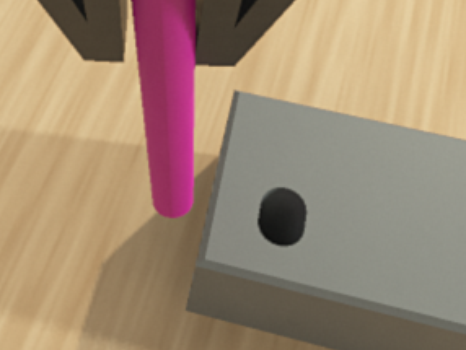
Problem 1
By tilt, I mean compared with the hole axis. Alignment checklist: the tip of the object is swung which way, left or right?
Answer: right

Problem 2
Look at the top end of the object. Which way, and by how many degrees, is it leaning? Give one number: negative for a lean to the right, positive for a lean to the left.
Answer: +4.1°

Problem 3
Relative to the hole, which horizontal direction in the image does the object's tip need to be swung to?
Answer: Left

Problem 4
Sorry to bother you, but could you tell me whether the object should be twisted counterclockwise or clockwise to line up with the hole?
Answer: Clockwise

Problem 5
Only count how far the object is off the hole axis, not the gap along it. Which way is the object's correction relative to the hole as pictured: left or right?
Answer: Right

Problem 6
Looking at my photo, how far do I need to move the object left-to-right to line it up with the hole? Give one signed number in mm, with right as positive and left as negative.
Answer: +16.6 mm
